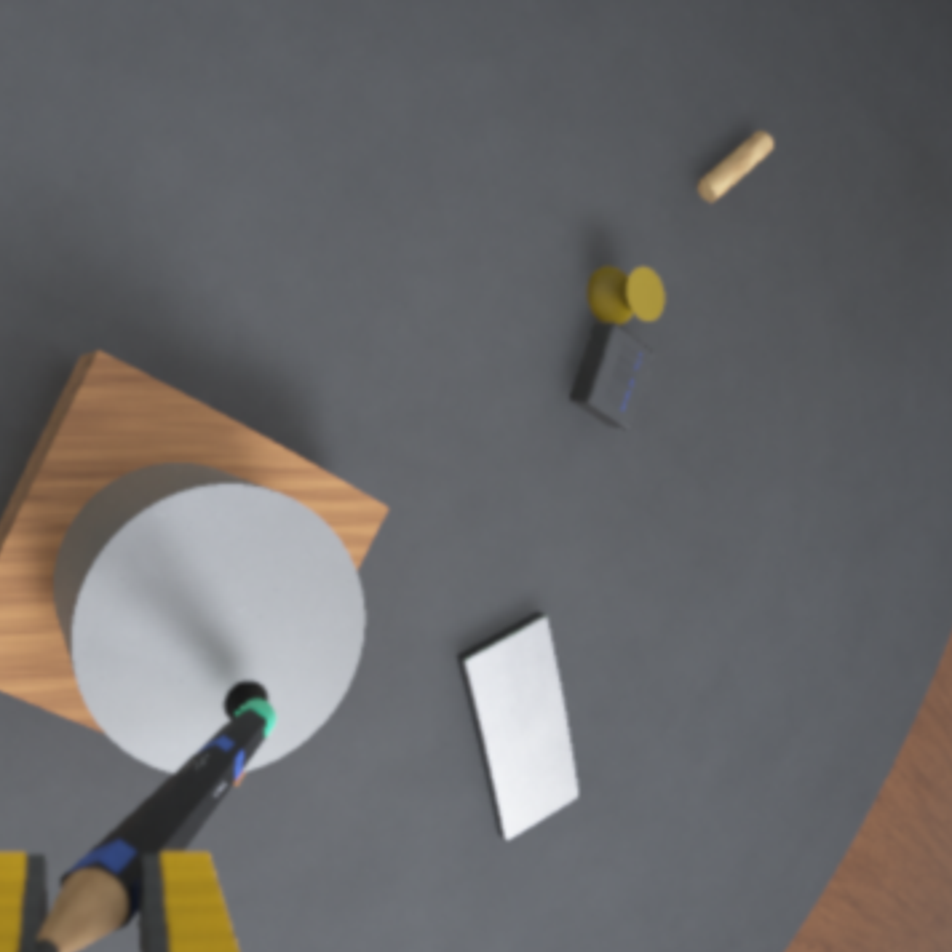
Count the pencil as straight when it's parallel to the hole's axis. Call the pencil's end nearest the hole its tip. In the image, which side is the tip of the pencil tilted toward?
Right
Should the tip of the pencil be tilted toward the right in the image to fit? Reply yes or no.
no
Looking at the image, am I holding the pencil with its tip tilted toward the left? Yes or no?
No
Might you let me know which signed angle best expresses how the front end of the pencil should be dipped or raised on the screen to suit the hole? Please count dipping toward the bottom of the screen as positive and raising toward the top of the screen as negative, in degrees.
-12°
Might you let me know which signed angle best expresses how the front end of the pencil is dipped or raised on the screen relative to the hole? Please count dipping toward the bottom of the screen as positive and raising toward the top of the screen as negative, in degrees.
+12°
